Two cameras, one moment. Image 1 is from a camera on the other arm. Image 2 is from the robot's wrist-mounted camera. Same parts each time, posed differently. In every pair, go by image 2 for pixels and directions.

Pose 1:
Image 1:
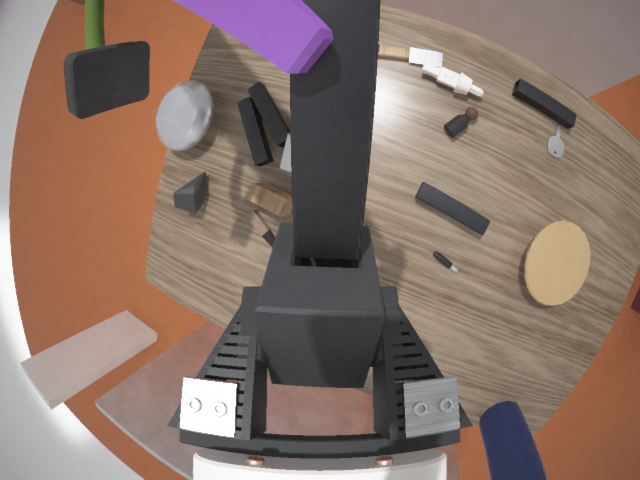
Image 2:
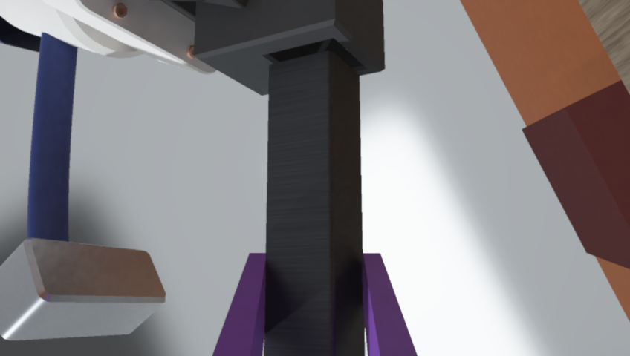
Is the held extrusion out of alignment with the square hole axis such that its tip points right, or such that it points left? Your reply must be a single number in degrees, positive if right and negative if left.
-0.1

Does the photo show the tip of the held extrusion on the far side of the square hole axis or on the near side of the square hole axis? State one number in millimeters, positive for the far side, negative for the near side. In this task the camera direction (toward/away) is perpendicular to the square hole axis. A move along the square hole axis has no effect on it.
+0.1

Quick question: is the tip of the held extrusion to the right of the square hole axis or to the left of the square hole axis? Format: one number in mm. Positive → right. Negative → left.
-0.3

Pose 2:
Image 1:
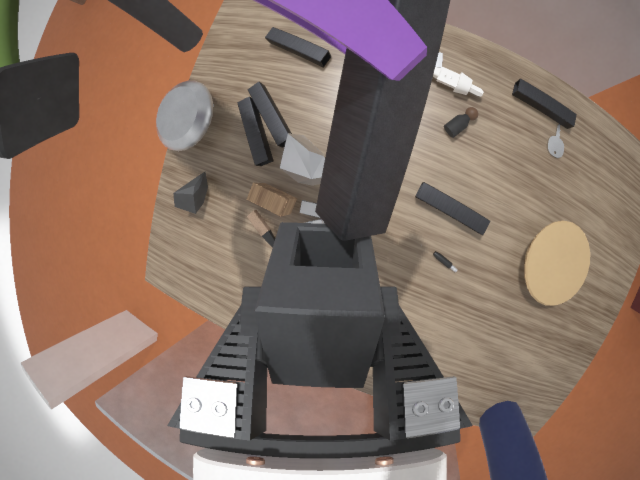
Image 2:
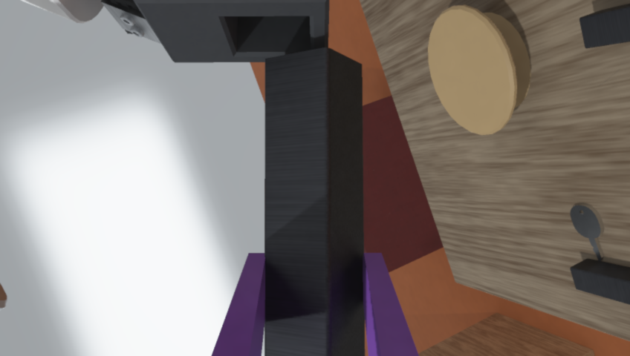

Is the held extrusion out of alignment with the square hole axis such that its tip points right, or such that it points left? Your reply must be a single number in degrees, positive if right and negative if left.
-0.6

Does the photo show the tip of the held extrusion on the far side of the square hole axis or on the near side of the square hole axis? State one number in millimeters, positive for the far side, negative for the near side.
+7.5

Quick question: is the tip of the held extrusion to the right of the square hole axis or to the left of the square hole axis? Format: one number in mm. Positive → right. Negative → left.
+11.7

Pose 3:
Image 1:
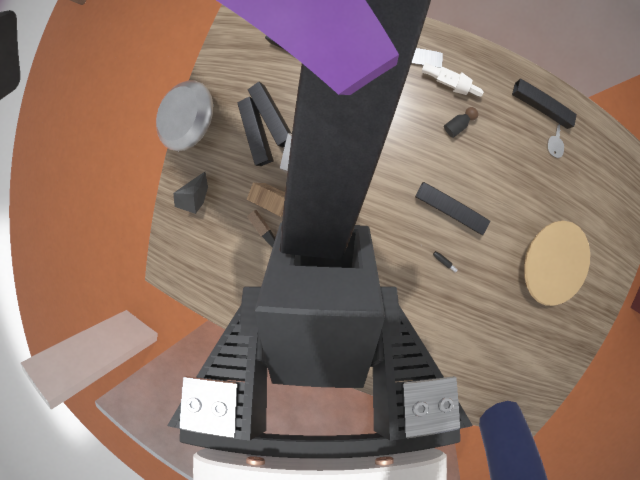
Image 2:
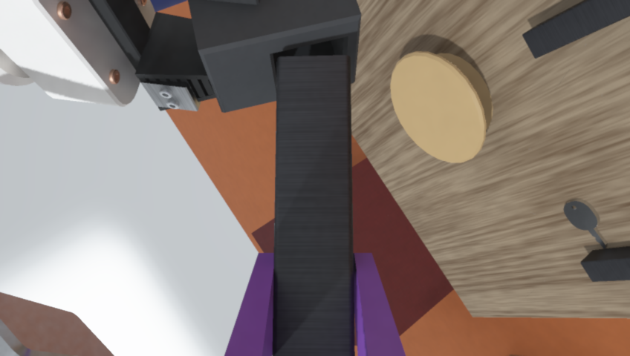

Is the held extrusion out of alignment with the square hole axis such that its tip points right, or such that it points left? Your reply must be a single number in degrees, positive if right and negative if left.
+15.2

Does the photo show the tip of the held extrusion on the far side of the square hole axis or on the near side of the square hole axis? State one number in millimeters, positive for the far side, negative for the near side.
-4.9

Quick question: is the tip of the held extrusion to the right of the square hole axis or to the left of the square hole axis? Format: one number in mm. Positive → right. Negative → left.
+1.2

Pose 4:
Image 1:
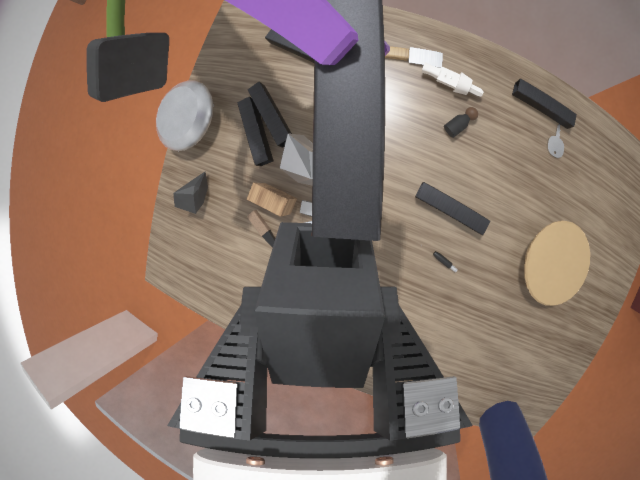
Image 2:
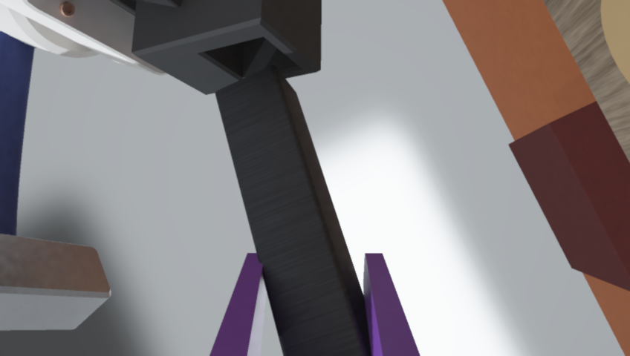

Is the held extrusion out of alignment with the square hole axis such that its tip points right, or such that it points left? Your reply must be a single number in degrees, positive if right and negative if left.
-15.8

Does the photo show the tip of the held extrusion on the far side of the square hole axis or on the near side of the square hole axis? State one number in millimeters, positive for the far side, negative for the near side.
+6.6

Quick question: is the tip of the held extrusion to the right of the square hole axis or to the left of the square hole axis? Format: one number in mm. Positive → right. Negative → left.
+2.1

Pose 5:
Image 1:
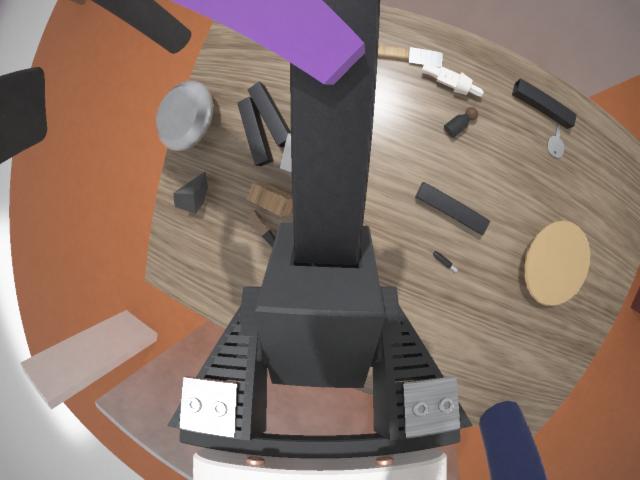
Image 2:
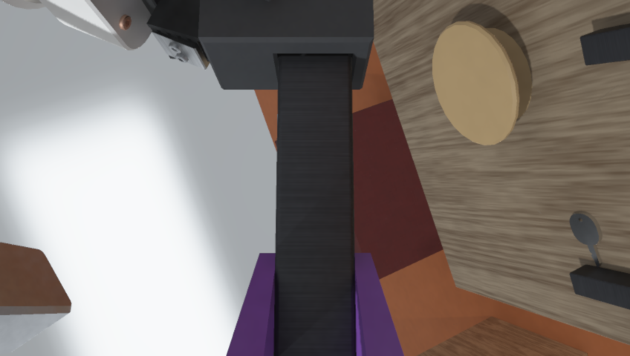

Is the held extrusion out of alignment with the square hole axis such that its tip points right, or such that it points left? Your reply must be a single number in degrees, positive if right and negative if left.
0.0

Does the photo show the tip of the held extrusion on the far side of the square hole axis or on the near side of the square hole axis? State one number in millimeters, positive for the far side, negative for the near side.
0.0

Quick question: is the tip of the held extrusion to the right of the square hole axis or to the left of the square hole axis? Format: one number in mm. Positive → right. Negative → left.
0.0
